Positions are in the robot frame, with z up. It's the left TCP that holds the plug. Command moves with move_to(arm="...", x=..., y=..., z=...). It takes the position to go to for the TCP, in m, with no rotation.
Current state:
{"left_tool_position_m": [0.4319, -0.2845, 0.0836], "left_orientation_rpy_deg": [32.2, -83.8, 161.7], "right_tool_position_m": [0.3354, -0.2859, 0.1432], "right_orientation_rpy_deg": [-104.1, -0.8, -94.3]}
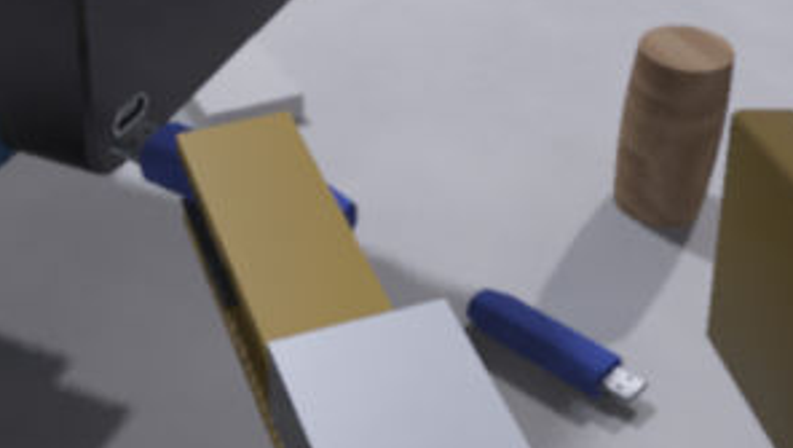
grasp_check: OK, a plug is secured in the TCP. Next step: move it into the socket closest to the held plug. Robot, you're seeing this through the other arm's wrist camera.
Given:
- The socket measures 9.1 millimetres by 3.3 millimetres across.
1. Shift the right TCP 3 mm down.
move_to(arm="right", x=0.3354, y=-0.2859, z=0.1402)
